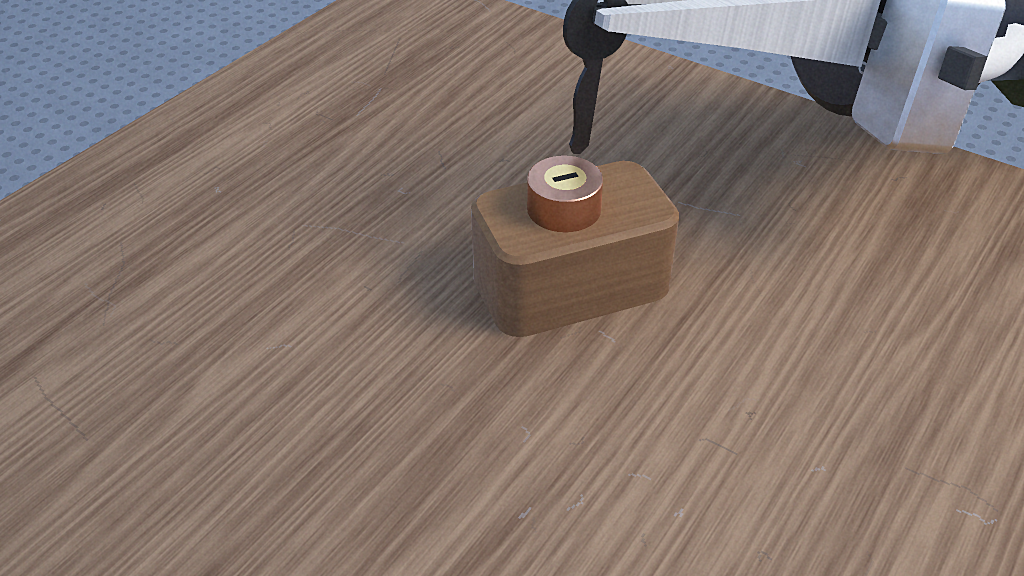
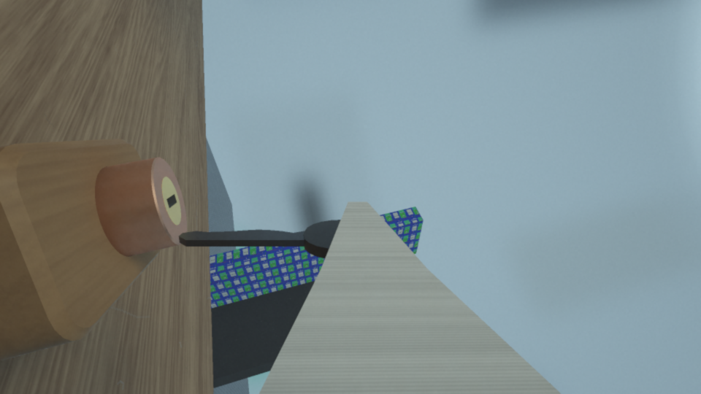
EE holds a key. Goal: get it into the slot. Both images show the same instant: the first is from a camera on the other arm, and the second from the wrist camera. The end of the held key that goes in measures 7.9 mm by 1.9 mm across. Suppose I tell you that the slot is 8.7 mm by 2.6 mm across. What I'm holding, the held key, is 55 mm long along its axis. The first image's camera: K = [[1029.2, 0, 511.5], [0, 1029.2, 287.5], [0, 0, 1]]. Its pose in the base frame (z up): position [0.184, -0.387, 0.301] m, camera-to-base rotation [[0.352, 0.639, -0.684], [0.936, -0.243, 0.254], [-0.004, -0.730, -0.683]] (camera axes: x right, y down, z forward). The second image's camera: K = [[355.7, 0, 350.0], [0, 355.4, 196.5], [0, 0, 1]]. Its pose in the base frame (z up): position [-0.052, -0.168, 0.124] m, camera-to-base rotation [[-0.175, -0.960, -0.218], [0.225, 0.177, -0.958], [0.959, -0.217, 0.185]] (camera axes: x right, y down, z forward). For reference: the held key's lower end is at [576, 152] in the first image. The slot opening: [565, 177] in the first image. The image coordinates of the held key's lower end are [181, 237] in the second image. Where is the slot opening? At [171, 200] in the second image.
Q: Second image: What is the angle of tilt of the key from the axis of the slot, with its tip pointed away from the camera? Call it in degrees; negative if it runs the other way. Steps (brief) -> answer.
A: If it were straight, the key would be seen about 75° from end-on
It's seen about 66° from end-on
Its rear end leans 75 - 66 = 9° towards the camera, so its tip points away from the camera
Answer: +9
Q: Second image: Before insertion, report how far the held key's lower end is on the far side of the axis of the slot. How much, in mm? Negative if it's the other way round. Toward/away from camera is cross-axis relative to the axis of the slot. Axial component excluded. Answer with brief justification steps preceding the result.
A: The second image: tip at [181, 237], slot at [171, 200]
The first image: tip at [576, 152], slot at [565, 177]
Let g be the gap along the axis, d the offset away from the second image's camera, and s the offset downward in the second image
s ≈ 10.4 mm
In the second image it looks -0.1 mm out along the axis: 0.96 g + 0.27 d - 0.01 s = -0.1
In the first image it looks 3.3 mm across the axis (right is positive): -0.97 d - 0.24 s = 3.3
Solving: g = 1.7 mm, d = -6.0 mm
Answer: -6.0
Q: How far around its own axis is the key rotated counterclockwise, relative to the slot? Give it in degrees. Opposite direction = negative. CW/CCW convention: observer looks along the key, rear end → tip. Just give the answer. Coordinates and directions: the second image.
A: +3
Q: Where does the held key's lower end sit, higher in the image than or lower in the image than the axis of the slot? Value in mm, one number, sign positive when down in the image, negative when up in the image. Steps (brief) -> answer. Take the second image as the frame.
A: Tip at [181, 237], slot at [171, 200]
Gap along the axis ≈ 1.7 mm
Pushed straight in, it lands at [174, 239]
Its miss has a component of 38.0 px down in the image
Scale that way ≈ 3.66 px/mm
Offset = 38.0 / 3.66 = 10.4 mm
Answer: +10.4
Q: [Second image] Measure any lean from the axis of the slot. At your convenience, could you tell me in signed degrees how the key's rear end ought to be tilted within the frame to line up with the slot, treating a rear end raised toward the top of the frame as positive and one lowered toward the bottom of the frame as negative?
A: +12°
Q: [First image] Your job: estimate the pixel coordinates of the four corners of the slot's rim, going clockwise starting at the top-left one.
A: [551, 177], [575, 172], [578, 176], [554, 182]
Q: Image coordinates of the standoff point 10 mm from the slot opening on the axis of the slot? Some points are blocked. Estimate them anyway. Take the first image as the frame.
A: [566, 152]
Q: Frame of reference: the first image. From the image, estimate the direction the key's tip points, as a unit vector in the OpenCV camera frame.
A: [-0.12, 0.87, 0.48]
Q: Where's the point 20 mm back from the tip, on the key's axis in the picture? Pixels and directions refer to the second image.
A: [256, 237]
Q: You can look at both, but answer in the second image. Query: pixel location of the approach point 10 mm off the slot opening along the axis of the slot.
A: [208, 193]
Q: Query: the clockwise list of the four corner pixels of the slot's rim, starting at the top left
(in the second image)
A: [166, 199], [174, 193], [176, 202], [169, 208]
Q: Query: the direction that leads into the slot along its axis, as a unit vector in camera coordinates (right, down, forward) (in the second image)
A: [-0.96, 0.22, -0.19]
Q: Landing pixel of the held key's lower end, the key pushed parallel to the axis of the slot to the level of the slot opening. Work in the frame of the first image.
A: [575, 157]
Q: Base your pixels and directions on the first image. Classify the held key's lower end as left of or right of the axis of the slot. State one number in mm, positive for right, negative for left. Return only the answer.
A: +3.2
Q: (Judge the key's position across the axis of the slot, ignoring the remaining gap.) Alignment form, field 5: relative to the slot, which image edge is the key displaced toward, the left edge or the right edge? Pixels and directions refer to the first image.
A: Right edge
